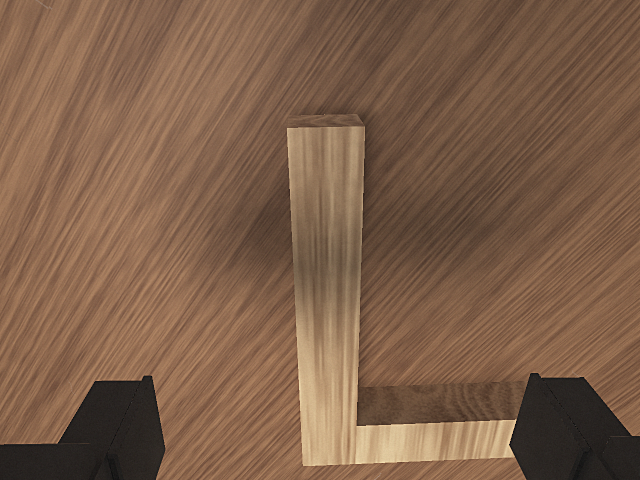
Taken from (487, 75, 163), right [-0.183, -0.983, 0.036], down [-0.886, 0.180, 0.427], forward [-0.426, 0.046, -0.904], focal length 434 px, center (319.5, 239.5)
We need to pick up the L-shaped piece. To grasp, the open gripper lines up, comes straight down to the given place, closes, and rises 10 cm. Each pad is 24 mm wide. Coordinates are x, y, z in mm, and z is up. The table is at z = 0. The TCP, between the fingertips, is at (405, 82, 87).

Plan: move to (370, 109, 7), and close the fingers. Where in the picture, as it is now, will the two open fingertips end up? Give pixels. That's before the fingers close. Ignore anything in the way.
(181, 338) and (376, 337)

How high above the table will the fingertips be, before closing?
7 mm

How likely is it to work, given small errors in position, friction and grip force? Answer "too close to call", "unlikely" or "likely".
likely

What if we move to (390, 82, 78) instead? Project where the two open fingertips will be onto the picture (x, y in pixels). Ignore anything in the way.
(189, 427) and (502, 423)

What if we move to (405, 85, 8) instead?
(211, 259) and (424, 260)
